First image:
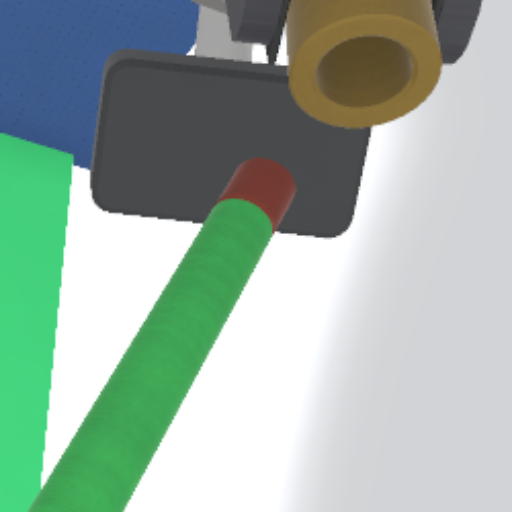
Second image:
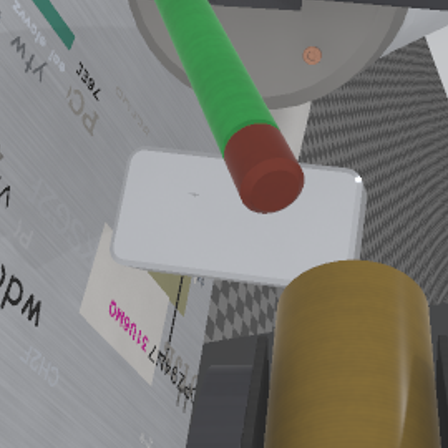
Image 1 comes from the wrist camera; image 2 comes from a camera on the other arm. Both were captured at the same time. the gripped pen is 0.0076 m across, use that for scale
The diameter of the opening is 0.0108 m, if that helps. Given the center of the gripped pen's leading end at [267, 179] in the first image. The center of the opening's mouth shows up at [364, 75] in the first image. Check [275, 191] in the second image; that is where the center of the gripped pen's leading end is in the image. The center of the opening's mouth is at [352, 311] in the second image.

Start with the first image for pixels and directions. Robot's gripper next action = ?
Swing the gripped pen's back end 19° to the right and 10° further from the camera, pivoting on its leading end. Shift the gripped pen 12 mm to the right and 9 mm nearer to the camera. Then guide it straight in.
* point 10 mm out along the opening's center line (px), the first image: [370, 133]
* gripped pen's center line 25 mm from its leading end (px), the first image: [192, 310]
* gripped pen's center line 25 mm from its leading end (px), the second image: [222, 84]
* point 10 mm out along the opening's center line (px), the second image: [353, 247]
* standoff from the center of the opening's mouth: 7 mm
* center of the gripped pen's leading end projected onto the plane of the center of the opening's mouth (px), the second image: [270, 234]
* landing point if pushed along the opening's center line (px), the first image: [266, 141]
